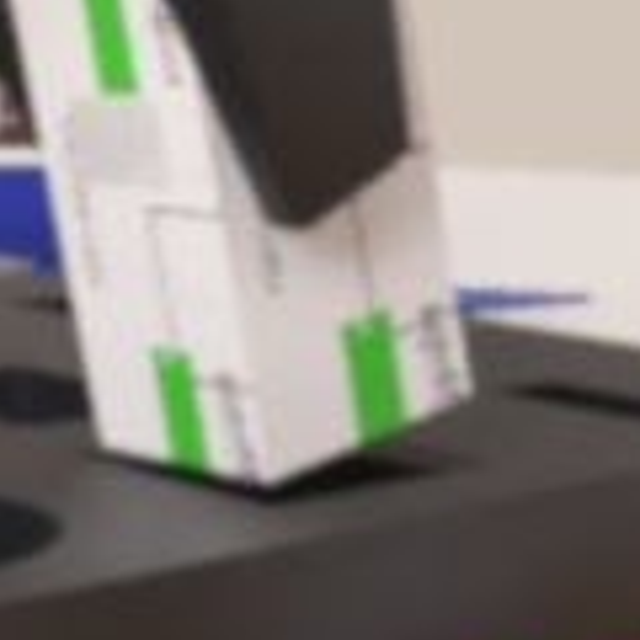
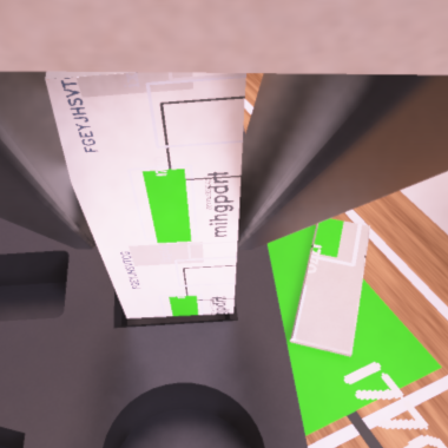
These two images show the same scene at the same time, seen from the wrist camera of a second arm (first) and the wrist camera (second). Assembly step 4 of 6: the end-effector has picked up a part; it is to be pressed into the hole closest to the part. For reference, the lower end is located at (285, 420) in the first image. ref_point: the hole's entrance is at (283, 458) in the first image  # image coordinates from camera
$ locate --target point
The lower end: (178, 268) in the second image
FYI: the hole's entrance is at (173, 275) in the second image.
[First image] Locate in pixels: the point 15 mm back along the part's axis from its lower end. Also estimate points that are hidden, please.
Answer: (262, 292)
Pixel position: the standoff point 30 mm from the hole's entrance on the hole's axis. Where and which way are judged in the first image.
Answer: (286, 193)
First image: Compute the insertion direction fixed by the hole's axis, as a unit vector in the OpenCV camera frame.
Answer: [-0.02, 0.98, 0.20]
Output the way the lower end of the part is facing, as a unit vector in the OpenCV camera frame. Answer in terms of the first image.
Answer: [0.16, 0.94, 0.30]
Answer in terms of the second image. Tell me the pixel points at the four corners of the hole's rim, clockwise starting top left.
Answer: (122, 240), (219, 233), (230, 315), (120, 321)
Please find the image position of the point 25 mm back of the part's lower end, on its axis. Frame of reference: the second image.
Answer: (171, 222)
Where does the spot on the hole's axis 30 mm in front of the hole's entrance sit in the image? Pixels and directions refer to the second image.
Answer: (167, 202)
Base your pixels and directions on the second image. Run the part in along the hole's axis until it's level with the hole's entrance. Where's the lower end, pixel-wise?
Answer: (179, 278)
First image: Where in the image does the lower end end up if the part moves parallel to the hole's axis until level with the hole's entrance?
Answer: (285, 462)
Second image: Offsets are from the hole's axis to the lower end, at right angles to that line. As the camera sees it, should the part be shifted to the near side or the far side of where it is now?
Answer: the far side
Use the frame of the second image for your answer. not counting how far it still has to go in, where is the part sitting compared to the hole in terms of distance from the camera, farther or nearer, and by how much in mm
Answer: nearer, 1 mm
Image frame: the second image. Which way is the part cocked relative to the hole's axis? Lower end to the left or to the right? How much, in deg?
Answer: 3° right
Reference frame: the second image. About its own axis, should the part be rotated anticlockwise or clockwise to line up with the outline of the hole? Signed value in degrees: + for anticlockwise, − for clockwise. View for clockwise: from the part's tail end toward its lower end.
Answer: 2
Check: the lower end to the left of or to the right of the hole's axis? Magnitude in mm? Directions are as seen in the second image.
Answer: 2 mm right
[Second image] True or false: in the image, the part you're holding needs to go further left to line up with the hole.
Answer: True
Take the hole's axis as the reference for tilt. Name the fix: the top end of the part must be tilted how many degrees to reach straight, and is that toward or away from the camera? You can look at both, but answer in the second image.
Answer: 12 degrees away from the camera
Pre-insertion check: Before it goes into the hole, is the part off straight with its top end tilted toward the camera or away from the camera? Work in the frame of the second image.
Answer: Its top end is tilted 12° toward the camera.
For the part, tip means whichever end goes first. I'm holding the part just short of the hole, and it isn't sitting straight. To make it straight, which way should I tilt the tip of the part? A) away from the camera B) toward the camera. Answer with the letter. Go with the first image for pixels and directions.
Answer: B
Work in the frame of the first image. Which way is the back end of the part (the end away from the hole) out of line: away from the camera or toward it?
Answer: Toward it
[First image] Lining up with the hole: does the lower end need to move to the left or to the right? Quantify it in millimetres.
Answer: 0 mm
